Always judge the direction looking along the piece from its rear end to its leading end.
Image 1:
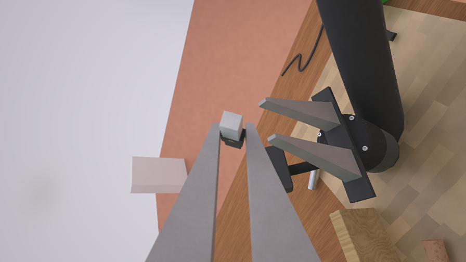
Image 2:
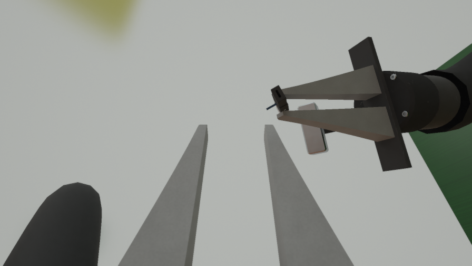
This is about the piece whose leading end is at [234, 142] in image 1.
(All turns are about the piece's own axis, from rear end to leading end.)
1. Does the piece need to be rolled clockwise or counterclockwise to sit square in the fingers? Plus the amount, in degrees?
counterclockwise, 17°
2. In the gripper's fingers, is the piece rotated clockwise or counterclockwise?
clockwise
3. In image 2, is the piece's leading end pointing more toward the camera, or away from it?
toward
